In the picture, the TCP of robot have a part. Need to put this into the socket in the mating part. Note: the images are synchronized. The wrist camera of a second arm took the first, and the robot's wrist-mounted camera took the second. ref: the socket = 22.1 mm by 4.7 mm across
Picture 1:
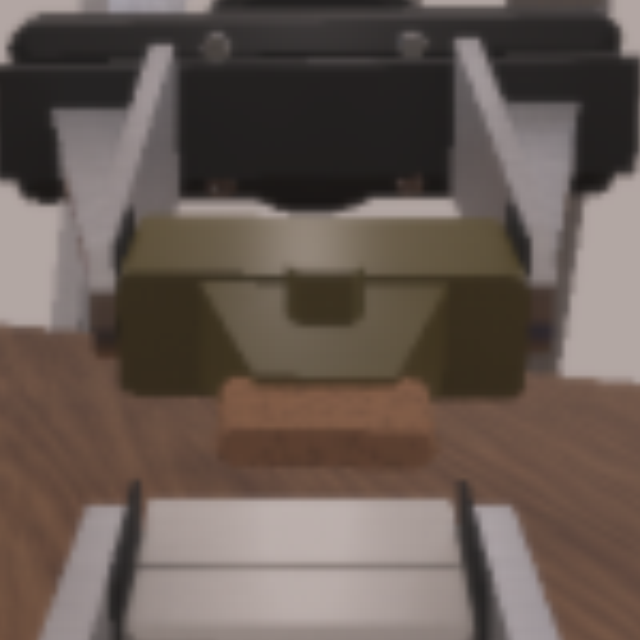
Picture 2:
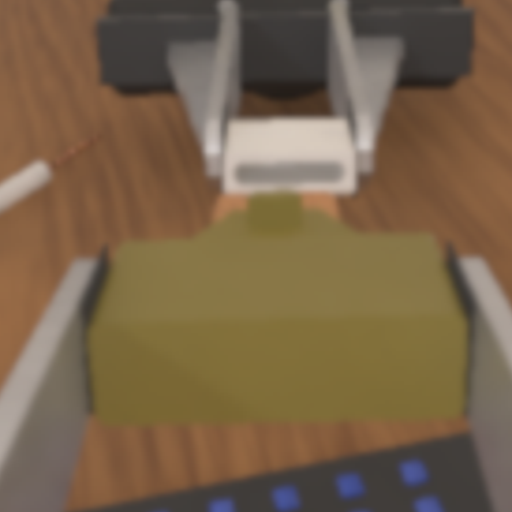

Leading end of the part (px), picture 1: (326, 449)
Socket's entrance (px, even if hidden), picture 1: (299, 545)
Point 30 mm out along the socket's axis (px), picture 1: (299, 431)
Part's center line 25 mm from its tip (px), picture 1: (323, 371)
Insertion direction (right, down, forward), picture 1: [-0.02, 0.39, -0.92]
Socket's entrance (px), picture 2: (289, 172)
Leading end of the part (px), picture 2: (276, 201)
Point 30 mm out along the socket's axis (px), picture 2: (291, 223)
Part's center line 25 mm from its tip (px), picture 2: (276, 250)
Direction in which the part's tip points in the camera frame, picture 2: [0.04, -0.38, 0.93]
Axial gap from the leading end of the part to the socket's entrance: 21.5 mm
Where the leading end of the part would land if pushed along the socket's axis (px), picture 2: (276, 167)
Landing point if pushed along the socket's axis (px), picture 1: (329, 533)
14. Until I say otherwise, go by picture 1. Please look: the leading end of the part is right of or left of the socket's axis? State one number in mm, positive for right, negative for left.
2.6
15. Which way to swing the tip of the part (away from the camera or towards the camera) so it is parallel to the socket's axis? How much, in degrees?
0 degrees
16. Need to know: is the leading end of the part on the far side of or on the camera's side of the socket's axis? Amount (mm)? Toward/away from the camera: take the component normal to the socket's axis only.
1.1 mm to the camera's side
